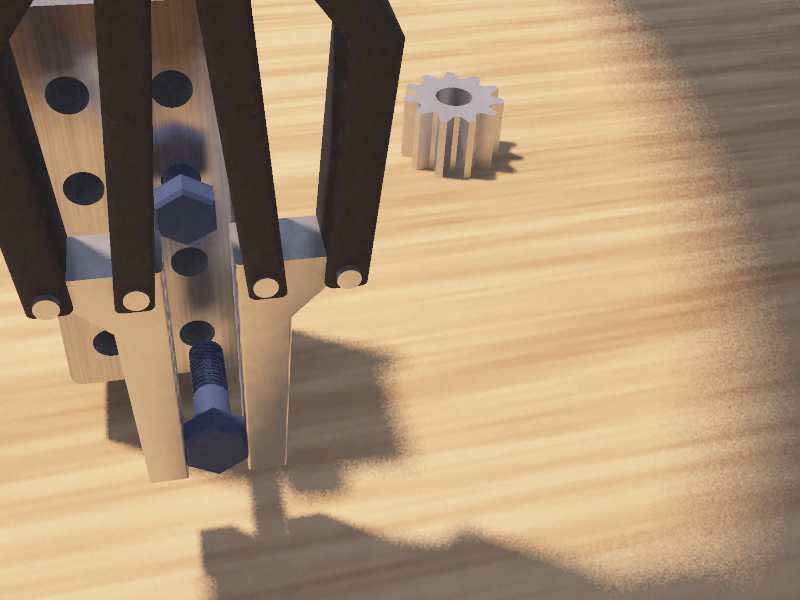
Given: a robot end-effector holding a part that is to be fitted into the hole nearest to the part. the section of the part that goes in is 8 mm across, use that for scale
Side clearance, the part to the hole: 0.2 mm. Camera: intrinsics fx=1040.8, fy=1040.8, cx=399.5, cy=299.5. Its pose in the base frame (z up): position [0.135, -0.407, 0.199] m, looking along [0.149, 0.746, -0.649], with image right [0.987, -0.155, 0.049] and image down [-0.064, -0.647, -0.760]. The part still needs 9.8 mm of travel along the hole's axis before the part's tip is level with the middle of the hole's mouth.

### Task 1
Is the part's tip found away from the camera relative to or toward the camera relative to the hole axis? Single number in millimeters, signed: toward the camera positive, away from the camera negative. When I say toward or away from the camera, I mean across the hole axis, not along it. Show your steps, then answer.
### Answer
Tip at (205, 352), hole at (197, 333)
Gap along the axis ≈ 9.8 mm
Pushed straight in, it lands at (202, 324)
Its miss has a component of 8.2 px toward the camera
Scale that way ≈ 3.12 px/mm
Offset = 8.2 / 3.12 = 2.6 mm
Answer: 2.6
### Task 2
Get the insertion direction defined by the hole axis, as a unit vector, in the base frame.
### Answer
[-0.06, 1.00, 0.00]
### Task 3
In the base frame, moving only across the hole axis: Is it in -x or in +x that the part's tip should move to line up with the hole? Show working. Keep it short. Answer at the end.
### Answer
Move right ≈ -1.5 mm, along [1.00, 0.06, 0.00]
Move away from the camera ≈ 2.6 mm, along [0.00, 0.00, -1.00]
x: -1.5 × 1.0 + 2.6 × 0.0 = -1.5 mm
Answer: -x
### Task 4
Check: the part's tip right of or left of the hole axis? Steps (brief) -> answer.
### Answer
Tip at (205, 352), hole at (197, 333)
Gap along the axis ≈ 9.8 mm
Pushed straight in, it lands at (202, 324)
Its miss has a component of 6.4 px right
Scale that way ≈ 4.26 px/mm
Offset = 6.4 / 4.26 = 1.5 mm
Answer: Right
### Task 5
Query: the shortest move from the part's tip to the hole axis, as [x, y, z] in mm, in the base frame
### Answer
[-1.5, -0.1, -2.6]
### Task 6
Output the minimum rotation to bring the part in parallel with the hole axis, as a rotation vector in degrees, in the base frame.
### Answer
[4, 0, 0]
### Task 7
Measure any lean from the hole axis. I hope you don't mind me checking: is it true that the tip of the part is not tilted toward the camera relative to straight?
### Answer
Yes
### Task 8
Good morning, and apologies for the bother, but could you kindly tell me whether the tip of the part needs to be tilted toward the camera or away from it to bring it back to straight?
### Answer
Toward
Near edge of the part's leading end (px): (204, 339)
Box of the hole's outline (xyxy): [179, 320, 214, 346]
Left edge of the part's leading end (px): (189, 354)
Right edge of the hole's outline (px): (214, 331)
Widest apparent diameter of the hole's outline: 35 px
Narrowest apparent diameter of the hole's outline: 26 px
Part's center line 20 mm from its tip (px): (212, 410)
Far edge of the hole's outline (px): (198, 346)
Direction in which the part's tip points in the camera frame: [-0.22, -0.59, 0.78]
